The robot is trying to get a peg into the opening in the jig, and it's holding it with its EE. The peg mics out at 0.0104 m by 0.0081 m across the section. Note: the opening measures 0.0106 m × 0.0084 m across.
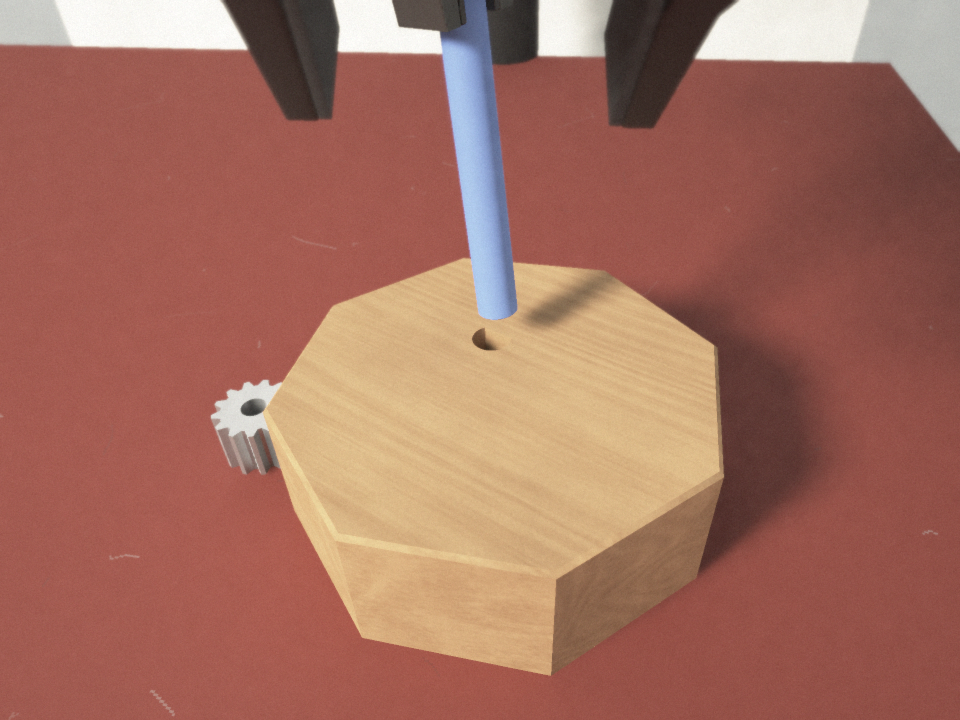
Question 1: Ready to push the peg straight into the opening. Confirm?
Not yet. Tilt the peg's rear end 5° right and 7° to the near side, pivoting on its bottom. Turn it 5° counterclockwise, as seen from its rear end. Move the peg 2.0 mm left and 1.4 mm to the far side. Then guide it straight in.
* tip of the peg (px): (498, 310)
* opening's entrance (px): (491, 338)
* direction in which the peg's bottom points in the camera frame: [0.12, 0.83, 0.54]
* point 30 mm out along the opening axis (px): (488, 242)
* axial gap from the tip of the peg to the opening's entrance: 10.3 mm
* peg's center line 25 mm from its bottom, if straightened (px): (495, 225)
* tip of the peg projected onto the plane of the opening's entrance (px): (498, 341)
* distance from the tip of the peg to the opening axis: 2.4 mm
